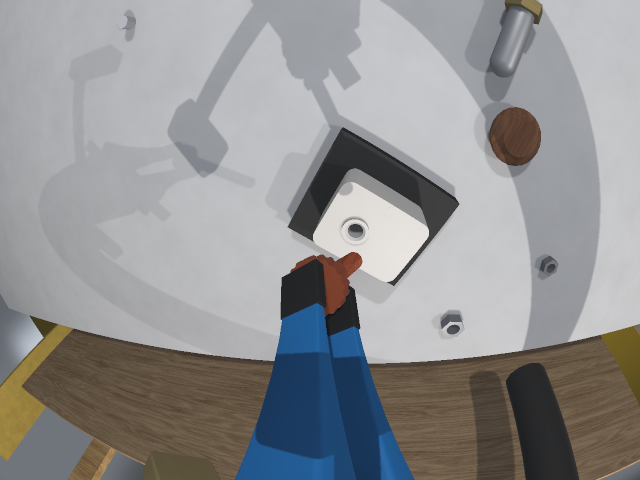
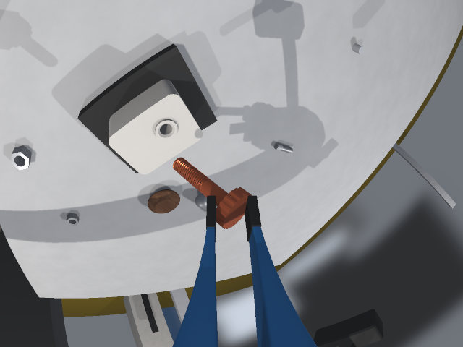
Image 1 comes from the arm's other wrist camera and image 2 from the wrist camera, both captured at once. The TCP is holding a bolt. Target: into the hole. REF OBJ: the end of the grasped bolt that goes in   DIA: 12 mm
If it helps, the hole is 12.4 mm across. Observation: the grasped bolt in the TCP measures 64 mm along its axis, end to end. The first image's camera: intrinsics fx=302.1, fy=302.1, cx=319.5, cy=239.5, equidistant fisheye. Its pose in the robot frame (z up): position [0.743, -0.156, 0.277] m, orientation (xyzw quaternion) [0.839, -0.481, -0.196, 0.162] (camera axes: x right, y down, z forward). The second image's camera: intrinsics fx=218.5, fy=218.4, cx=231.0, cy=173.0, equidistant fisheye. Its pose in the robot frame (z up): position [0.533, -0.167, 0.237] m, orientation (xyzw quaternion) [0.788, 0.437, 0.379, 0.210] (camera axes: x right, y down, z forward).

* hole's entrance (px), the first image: (355, 232)
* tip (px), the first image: (354, 260)
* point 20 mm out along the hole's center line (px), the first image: (353, 244)
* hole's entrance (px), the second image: (166, 130)
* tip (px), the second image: (178, 163)
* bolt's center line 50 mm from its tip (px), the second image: (222, 199)
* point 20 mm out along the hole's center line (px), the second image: (170, 142)
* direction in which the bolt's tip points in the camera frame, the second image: [-0.73, -0.52, 0.45]
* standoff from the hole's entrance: 45.9 mm
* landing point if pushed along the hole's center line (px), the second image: (166, 133)
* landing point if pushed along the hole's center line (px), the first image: (358, 230)
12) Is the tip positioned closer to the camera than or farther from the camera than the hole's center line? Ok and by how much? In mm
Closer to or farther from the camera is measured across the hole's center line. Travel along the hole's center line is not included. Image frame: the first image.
closer, 2.0 mm
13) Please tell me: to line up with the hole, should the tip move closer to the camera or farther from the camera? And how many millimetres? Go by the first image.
farther, 2.0 mm
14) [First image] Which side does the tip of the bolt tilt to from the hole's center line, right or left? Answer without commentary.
right
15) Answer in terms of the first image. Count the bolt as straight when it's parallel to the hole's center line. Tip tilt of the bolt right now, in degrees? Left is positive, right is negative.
-14.5°
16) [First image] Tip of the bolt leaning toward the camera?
No
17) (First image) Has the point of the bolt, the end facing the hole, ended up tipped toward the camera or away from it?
Away from it
